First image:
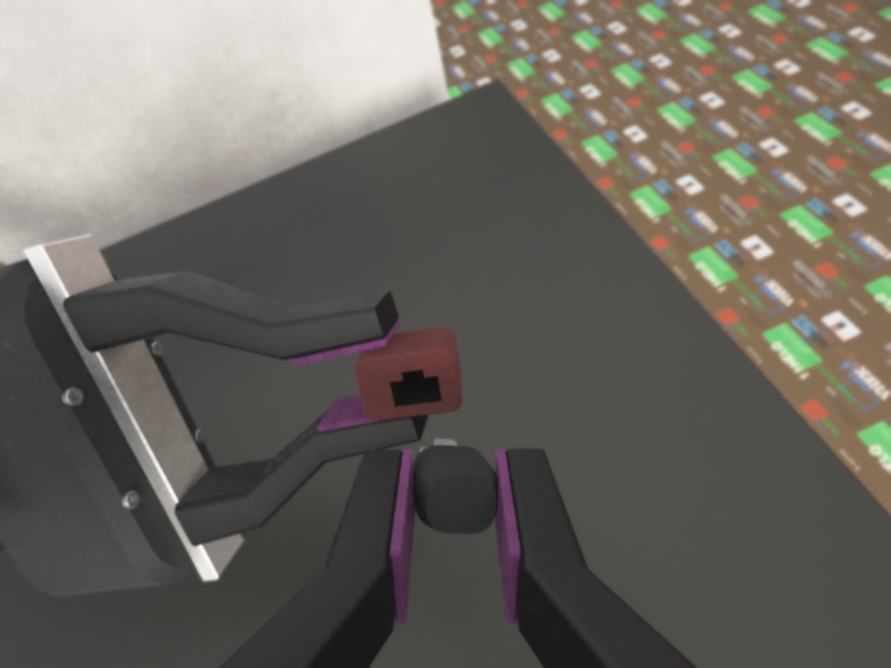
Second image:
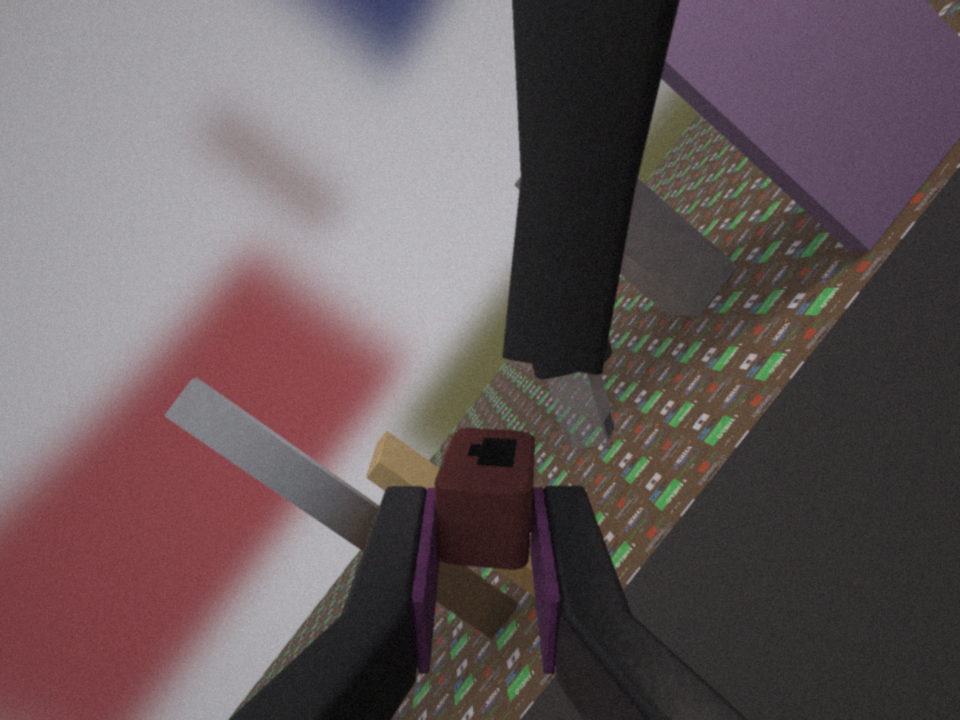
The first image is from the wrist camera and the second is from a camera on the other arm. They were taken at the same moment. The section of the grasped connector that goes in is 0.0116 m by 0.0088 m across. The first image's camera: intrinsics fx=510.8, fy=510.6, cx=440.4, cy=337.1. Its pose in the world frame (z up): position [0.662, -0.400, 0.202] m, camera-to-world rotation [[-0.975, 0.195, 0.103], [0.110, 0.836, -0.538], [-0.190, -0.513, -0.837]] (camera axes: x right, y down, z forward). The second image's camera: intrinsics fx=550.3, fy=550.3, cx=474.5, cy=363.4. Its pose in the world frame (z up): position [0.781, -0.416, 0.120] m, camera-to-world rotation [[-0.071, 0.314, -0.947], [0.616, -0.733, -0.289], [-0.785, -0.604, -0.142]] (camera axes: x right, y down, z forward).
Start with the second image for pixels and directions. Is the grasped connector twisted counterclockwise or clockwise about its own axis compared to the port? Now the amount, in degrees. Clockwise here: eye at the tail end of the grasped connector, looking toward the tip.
13° clockwise
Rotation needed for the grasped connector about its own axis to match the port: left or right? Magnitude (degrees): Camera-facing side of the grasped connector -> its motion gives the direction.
13° right
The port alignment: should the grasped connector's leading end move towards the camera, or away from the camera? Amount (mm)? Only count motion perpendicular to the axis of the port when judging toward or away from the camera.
3.9 mm towards
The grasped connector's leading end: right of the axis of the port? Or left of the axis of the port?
Right
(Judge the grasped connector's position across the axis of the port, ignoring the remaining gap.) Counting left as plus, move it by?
19.1 mm
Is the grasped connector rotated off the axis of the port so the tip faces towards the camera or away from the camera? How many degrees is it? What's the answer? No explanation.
11° towards
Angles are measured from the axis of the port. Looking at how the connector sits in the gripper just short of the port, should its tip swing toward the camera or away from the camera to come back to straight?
Its tip should swing 11° away from the camera.
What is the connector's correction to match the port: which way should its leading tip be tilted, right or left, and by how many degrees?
Left, 19 degrees
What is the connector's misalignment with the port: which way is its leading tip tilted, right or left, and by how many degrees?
Right, 19 degrees
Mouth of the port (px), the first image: (415, 391)
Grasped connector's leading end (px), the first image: (442, 460)
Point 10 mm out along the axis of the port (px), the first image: (412, 410)
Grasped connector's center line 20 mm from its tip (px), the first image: (452, 482)
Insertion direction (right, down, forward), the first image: [0.03, -0.34, 0.94]
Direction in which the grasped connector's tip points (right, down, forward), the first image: [-0.10, 0.00, 0.99]
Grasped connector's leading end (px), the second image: (595, 439)
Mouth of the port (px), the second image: (497, 451)
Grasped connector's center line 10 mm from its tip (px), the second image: (582, 391)
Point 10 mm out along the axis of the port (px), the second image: (498, 404)
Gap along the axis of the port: 2.2 mm
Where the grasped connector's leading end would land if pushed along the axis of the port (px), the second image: (594, 449)
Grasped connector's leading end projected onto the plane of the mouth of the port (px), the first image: (442, 455)
